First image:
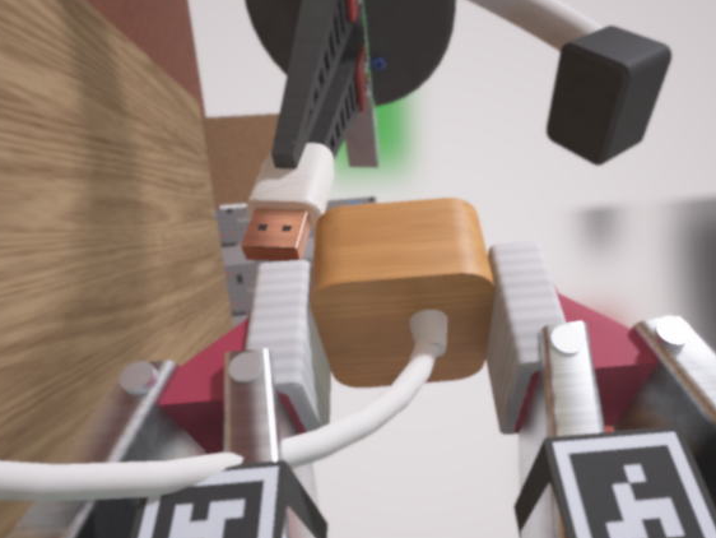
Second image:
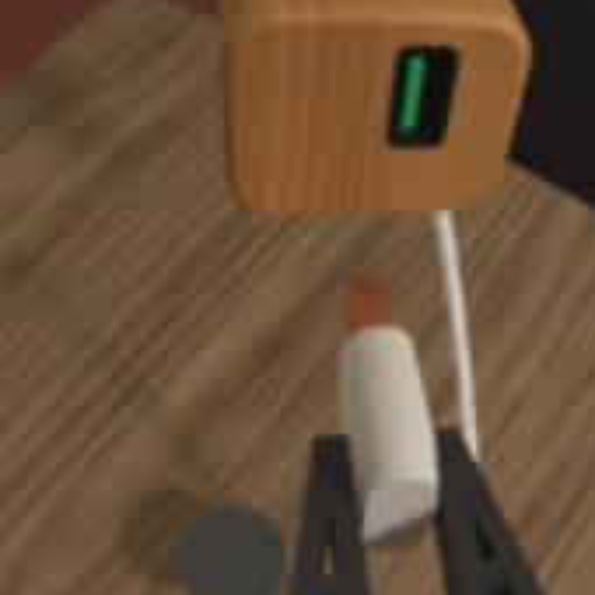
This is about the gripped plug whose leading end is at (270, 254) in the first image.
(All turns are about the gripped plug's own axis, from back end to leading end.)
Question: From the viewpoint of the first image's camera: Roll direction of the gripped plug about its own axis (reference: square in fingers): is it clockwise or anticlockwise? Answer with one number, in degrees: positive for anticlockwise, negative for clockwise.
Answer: 0.0
